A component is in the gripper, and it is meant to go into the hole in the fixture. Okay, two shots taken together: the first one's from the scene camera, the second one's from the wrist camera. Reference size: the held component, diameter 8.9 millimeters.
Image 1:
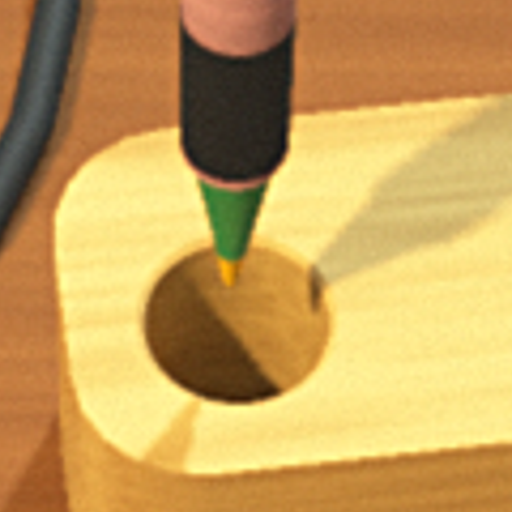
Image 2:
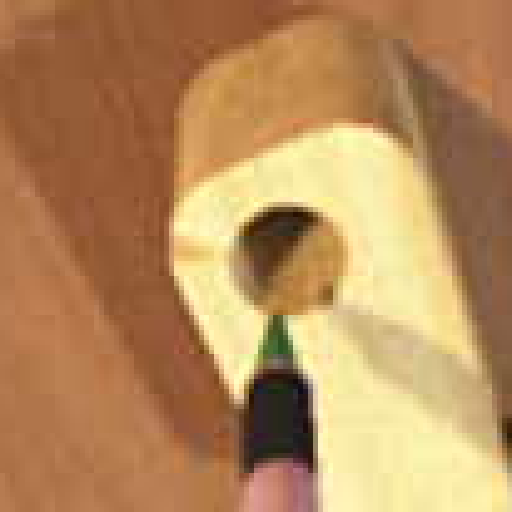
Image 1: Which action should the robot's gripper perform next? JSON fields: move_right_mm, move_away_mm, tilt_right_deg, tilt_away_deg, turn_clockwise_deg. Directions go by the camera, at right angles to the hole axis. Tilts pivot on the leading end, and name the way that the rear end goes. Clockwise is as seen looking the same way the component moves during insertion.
{"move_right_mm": 0.6, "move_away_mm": 1.7, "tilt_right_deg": 0, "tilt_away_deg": 0, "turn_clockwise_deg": 0}
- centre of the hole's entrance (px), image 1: [236, 319]
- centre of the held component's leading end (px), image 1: [230, 282]
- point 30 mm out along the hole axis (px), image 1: [243, 122]
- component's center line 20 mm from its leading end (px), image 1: [234, 149]
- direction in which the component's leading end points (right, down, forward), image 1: [0.00, 0.63, 0.77]
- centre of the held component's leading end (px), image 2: [275, 299]
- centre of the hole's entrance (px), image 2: [287, 265]
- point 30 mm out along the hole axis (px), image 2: [293, 398]
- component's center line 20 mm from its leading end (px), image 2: [278, 390]
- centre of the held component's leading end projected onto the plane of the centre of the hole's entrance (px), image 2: [274, 264]
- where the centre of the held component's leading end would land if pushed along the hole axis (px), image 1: [229, 336]
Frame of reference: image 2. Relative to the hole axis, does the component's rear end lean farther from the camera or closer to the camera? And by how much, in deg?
0°
